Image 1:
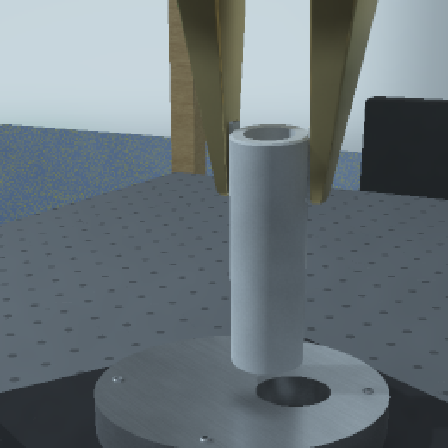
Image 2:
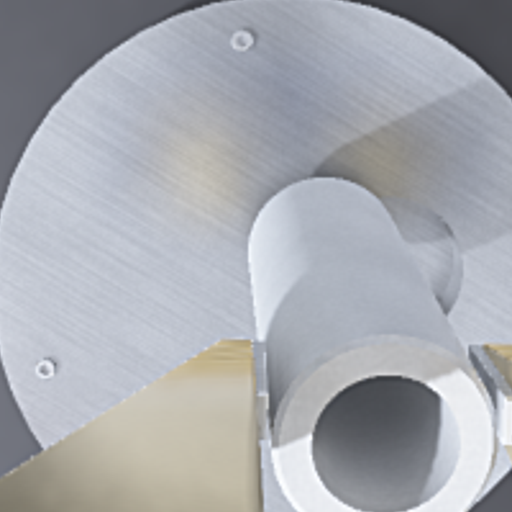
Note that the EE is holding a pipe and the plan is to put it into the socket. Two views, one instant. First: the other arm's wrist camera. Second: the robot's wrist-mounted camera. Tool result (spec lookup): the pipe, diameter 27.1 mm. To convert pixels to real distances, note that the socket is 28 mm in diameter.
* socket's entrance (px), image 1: (293, 390)
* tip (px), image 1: (267, 357)
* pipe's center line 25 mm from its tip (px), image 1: (267, 297)
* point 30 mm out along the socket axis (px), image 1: (295, 314)
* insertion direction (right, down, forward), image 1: [0.02, 0.91, 0.42]
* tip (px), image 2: (323, 251)
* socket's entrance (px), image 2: (388, 271)
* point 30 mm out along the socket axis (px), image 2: (408, 306)
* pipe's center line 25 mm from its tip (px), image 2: (336, 293)
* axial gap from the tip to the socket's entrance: 9.1 mm
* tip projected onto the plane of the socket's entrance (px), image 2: (320, 242)
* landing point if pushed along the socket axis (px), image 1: (266, 380)
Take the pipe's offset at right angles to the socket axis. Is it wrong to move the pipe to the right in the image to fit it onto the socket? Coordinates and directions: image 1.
No
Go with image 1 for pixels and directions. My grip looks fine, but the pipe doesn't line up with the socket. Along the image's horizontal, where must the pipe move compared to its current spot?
To the right of it.
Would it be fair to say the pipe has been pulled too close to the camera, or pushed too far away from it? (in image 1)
pushed
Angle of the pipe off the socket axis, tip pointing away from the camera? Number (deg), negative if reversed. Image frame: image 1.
5.9
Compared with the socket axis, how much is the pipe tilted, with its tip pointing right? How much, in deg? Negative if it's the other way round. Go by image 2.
-1.7
